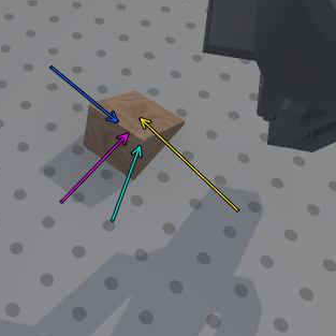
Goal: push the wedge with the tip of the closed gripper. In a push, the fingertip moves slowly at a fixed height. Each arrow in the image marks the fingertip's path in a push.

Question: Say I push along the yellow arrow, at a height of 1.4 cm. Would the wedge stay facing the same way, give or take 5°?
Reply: No
